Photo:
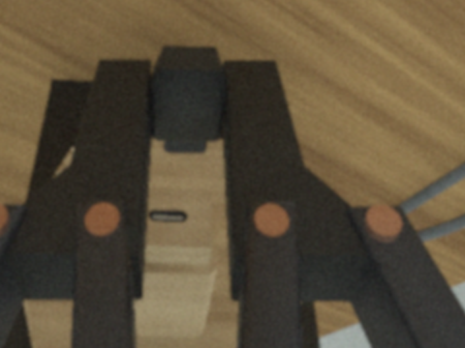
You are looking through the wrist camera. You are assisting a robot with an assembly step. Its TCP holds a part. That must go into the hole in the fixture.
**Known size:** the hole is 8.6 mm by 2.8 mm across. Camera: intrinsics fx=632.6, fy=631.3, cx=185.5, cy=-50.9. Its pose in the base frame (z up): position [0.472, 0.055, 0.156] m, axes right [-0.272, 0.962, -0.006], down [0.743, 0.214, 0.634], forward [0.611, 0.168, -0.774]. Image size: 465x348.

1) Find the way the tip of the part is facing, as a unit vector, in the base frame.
[0.97, 0.24, 0.00]
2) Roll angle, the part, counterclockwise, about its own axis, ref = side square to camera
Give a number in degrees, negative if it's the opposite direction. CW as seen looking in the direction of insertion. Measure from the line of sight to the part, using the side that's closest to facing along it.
+2
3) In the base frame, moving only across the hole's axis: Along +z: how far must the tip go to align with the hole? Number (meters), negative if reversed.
-0.0015
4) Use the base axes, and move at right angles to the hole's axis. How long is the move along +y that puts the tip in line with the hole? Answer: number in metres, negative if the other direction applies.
-0.0018
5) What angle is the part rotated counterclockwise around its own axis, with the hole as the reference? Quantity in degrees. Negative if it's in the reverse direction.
0
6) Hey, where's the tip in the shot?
[184, 148]
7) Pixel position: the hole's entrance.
[168, 215]
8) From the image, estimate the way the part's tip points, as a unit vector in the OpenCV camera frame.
[-0.03, 0.77, 0.63]
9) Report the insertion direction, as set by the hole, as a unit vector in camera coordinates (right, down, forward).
[-0.07, 0.77, 0.63]
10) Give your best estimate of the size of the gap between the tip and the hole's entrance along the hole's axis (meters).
0.0284
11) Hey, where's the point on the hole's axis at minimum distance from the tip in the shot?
[175, 141]
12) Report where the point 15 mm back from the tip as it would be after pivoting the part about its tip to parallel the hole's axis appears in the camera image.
[190, 99]
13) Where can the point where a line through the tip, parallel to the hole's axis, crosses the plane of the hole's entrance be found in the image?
[176, 222]
